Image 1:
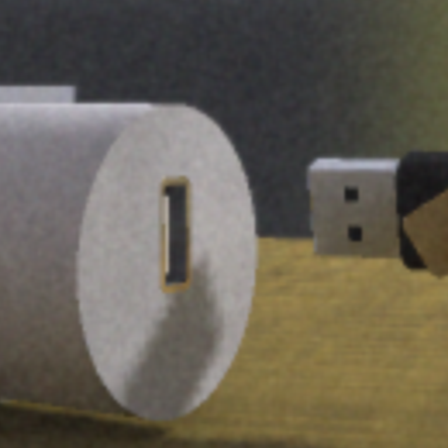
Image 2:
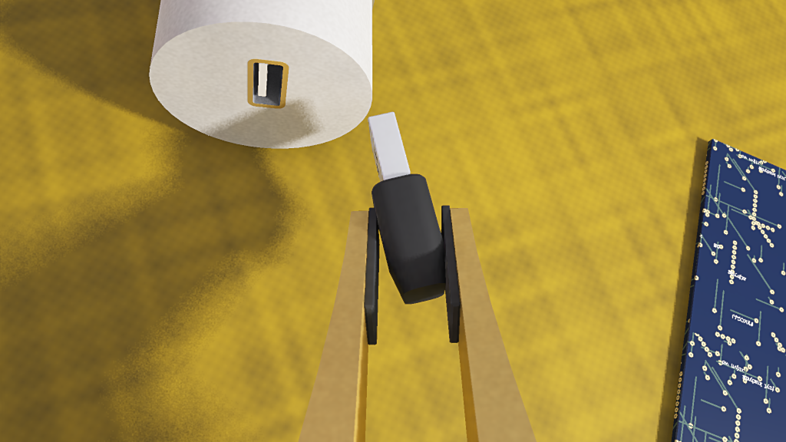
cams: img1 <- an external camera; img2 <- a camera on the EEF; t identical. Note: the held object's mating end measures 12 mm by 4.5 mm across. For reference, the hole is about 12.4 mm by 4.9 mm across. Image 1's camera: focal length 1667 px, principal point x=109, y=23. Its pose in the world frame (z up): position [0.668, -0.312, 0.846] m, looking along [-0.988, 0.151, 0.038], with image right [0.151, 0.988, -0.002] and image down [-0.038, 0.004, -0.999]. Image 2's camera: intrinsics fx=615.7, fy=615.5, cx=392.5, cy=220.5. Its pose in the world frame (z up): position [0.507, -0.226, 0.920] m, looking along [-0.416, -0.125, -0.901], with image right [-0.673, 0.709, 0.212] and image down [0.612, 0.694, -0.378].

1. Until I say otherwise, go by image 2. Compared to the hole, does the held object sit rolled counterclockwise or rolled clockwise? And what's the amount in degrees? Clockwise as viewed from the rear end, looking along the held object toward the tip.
14 degrees counterclockwise

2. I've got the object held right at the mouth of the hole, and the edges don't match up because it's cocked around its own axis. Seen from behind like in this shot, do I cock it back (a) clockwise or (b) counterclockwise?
a

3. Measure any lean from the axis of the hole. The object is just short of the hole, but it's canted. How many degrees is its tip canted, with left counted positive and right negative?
+13°

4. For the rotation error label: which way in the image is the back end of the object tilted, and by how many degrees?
Right, 13°

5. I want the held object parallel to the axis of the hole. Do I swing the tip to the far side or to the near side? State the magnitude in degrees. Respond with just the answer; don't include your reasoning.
1 degree to the far side

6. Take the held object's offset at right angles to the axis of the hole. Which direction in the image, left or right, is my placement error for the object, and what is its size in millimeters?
Right, 20.2 mm

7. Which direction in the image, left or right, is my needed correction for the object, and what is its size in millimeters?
Left, 20.2 mm
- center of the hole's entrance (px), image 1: x=175, y=234
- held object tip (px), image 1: x=315, y=207
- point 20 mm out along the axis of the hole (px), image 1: x=315, y=243
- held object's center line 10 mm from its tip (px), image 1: x=390, y=209
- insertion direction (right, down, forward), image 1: [-0.80, 0.02, 0.60]
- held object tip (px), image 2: x=382, y=130
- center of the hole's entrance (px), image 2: x=267, y=85
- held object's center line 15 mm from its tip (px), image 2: x=402, y=209
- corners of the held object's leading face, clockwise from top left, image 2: x=367, y=116, x=394, y=110, x=395, y=143, x=371, y=148
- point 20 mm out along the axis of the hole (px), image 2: x=259, y=187
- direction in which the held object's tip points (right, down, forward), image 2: [-0.23, -0.92, 0.33]
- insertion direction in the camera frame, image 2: [-0.02, -0.92, 0.38]
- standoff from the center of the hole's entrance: 0.0085 m
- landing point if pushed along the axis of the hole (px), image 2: x=381, y=89
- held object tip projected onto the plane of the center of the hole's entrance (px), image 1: x=260, y=204
